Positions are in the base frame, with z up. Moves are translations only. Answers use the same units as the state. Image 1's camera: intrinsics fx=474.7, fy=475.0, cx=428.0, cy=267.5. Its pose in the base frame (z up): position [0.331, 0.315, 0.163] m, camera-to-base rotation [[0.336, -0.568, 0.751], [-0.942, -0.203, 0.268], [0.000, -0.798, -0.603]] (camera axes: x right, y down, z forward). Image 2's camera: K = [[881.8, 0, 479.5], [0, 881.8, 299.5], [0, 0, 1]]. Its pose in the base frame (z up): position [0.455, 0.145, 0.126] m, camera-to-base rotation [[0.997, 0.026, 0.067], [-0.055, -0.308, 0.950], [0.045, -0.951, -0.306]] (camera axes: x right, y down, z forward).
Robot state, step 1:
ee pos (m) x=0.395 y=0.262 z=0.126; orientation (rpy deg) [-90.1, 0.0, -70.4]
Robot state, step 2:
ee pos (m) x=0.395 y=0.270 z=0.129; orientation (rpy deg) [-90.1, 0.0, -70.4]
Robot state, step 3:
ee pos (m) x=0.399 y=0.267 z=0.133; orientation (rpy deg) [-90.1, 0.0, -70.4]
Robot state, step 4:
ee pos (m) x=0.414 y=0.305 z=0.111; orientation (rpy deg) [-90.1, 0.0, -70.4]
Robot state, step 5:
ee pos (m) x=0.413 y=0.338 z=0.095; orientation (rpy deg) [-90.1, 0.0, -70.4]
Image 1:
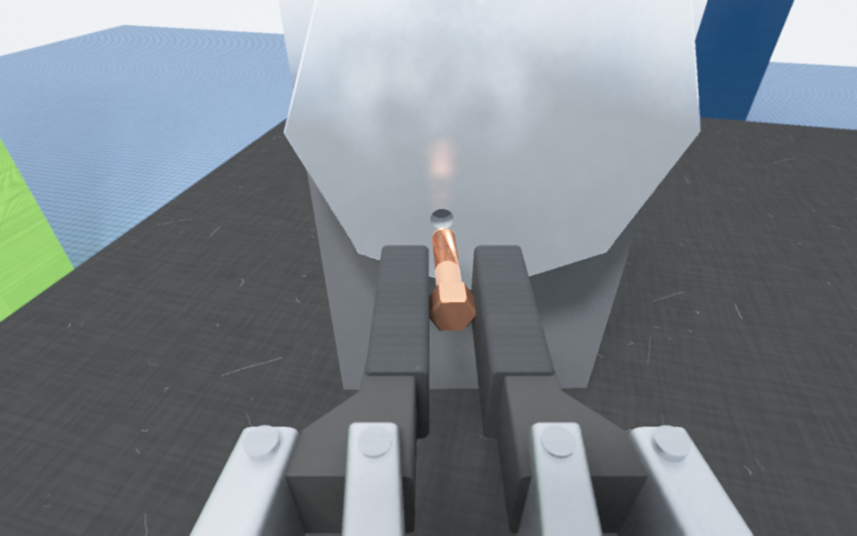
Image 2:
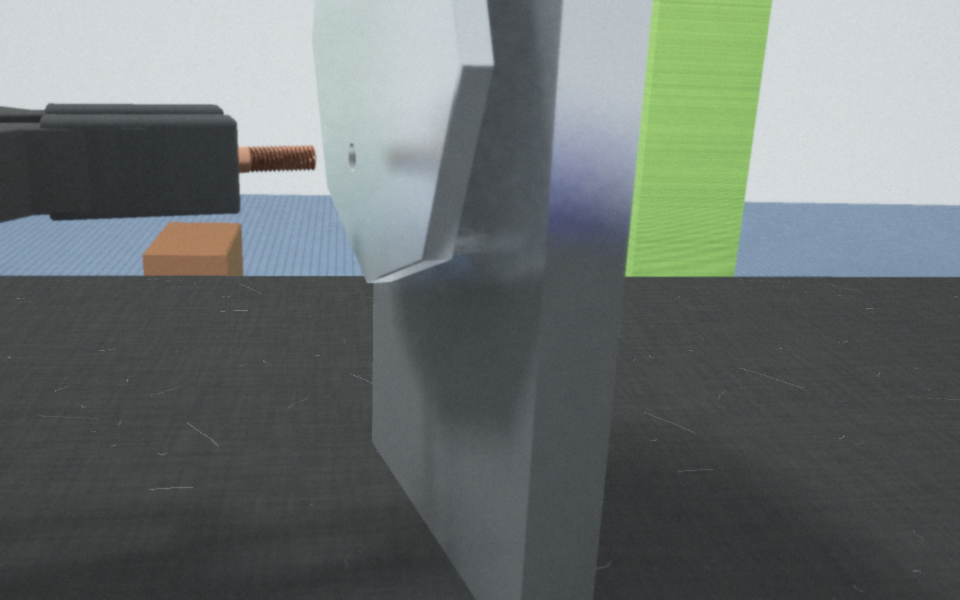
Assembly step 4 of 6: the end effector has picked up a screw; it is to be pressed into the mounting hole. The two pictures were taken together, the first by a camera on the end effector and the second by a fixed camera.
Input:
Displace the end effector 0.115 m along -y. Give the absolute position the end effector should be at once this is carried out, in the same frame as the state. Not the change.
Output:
x=0.413 y=0.223 z=0.095

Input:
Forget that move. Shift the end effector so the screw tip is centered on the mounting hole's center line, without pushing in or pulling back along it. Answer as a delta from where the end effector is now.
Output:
x=0.000 y=0.000 z=0.000
